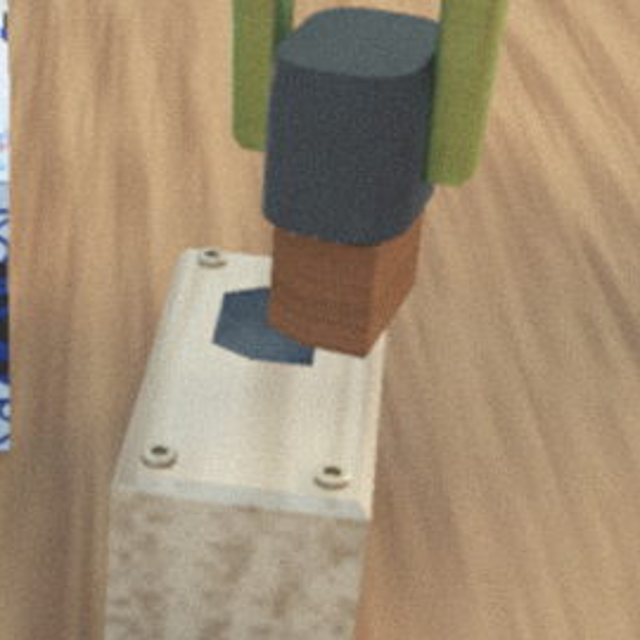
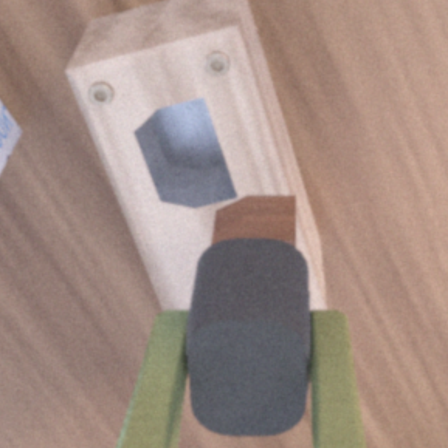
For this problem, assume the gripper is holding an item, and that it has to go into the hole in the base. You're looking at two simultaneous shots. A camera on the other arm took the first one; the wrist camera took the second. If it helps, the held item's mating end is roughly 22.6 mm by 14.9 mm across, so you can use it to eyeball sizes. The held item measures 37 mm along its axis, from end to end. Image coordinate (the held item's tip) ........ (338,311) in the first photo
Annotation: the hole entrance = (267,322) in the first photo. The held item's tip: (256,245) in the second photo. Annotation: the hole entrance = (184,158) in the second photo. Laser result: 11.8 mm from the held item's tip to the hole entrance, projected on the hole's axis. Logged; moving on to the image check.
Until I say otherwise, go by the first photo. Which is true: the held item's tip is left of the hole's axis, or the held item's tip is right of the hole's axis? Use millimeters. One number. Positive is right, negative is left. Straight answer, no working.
9.8

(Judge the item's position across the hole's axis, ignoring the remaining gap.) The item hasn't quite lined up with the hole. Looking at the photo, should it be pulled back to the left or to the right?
It should be pulled back to the left.

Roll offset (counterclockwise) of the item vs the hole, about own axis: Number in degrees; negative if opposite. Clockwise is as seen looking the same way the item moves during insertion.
-15

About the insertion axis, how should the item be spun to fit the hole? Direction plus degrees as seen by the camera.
CCW 15°

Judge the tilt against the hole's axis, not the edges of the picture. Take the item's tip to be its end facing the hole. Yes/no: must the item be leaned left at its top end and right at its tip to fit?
no

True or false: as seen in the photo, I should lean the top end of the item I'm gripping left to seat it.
False

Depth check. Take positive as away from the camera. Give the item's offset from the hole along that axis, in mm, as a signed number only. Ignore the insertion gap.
-16.2

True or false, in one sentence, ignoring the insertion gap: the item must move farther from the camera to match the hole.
True, it must move farther from the camera.

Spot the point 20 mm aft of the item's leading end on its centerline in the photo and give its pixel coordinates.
(351,173)

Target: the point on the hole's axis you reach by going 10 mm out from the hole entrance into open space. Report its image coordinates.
(273,262)

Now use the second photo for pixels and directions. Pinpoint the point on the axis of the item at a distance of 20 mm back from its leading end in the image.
(252,310)

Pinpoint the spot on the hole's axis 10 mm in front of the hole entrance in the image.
(180,183)

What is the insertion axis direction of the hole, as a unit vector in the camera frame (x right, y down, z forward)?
[-0.03, -0.44, 0.90]

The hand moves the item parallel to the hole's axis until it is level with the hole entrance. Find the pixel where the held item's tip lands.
(257,213)

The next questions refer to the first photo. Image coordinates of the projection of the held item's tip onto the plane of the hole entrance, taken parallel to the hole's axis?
(328,385)

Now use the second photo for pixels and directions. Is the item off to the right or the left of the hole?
It's off to the right.

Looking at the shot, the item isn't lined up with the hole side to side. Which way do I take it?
Left
